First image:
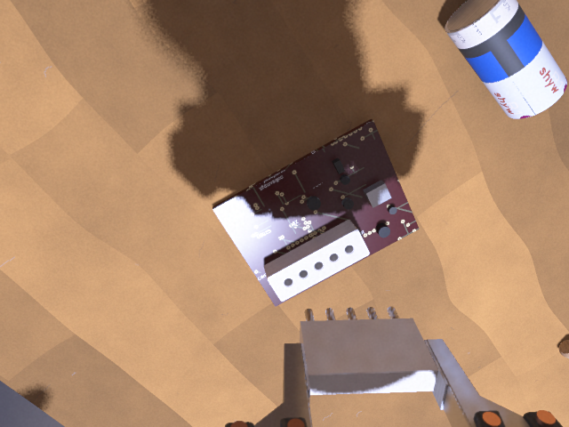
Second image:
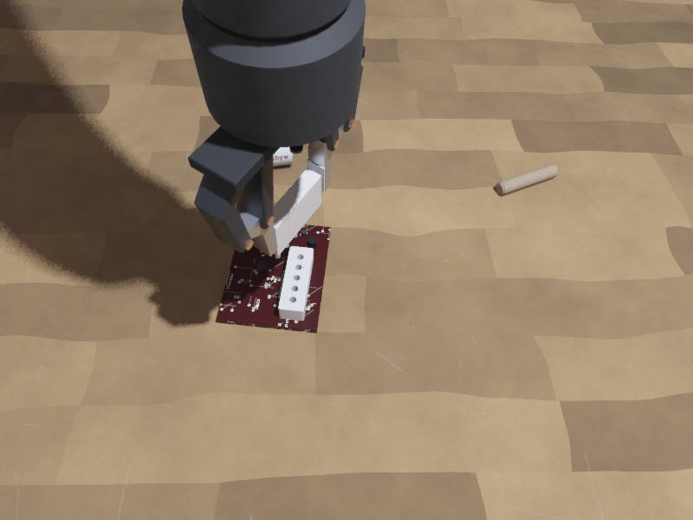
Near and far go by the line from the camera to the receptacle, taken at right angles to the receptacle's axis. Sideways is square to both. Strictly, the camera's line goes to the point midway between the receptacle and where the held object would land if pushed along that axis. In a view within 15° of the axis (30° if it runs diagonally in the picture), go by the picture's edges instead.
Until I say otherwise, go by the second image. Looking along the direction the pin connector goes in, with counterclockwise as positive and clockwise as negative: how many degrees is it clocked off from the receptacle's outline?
-27.4°
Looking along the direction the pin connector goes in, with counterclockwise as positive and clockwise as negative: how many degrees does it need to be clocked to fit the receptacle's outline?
27.4°
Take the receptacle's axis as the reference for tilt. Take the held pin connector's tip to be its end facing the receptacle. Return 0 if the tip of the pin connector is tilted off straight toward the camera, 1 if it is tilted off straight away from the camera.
1
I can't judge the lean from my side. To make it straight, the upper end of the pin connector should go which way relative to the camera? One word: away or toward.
away
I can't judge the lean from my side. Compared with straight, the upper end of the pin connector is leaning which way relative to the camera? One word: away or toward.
toward
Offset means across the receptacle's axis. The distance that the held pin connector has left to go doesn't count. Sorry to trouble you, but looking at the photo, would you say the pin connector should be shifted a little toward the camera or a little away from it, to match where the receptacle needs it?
toward
